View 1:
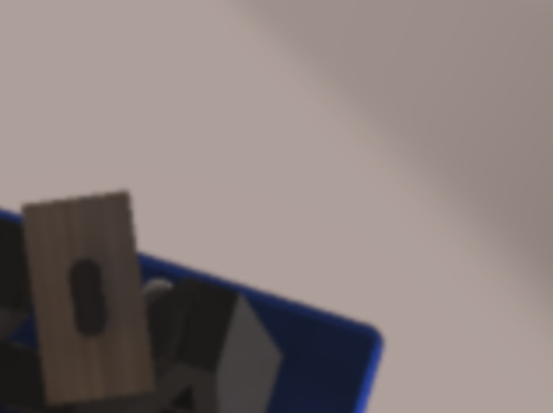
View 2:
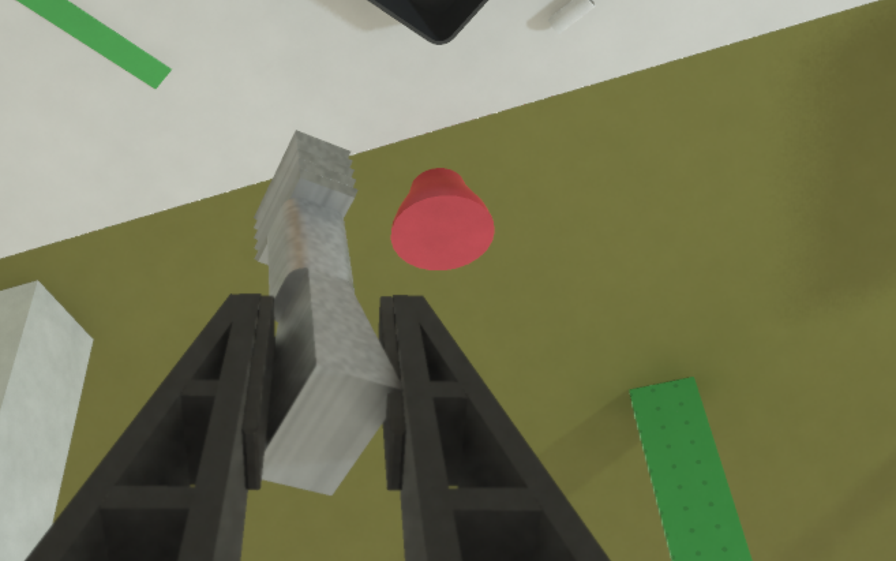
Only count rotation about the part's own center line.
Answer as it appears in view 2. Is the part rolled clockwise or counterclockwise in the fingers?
Clockwise
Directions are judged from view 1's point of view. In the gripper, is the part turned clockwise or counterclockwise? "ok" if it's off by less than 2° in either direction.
Counterclockwise
